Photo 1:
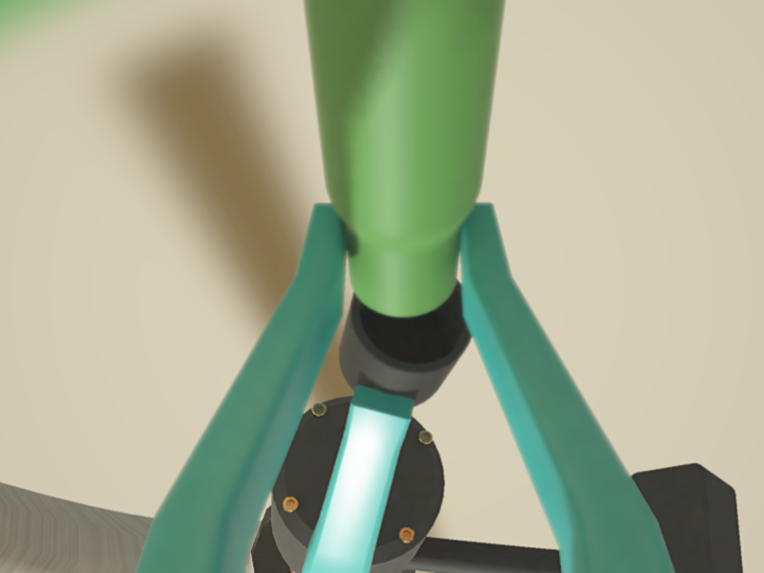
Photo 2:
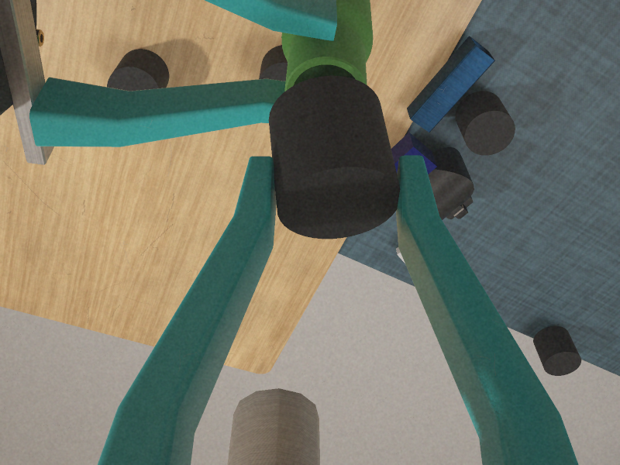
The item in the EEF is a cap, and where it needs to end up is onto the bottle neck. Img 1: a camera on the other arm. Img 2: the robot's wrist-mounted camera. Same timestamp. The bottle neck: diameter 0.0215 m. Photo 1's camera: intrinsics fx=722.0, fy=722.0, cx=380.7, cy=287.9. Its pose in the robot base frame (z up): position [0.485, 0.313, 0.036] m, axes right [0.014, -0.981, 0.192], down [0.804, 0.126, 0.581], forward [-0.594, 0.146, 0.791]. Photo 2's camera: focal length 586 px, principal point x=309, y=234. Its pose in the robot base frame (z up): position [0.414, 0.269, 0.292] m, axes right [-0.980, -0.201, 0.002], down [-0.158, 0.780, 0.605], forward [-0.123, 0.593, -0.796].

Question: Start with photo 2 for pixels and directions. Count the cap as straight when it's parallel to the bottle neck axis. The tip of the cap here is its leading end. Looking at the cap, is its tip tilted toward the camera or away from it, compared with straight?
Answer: toward
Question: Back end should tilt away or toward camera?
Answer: toward
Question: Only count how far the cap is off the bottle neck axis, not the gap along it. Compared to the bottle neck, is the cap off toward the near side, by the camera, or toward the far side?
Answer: Toward the near side, 2.3 mm.
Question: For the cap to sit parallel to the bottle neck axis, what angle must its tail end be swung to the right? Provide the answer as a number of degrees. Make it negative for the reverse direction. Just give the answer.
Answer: -8
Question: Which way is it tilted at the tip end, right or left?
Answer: left
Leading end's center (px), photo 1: x=413, y=312
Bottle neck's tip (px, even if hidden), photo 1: x=403, y=273
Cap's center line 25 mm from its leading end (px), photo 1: x=394, y=354
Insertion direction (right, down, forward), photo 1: [-0.02, -0.59, -0.80]
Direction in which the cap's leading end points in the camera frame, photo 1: [0.15, -0.44, -0.89]
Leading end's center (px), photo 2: x=325, y=117
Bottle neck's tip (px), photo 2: x=325, y=94
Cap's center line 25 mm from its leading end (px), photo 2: x=338, y=202
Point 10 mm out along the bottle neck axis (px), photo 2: x=325, y=117
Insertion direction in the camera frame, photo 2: [0.03, -0.73, 0.68]
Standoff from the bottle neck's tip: 13.1 mm
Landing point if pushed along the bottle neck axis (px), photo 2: x=325, y=87
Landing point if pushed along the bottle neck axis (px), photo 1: x=414, y=275
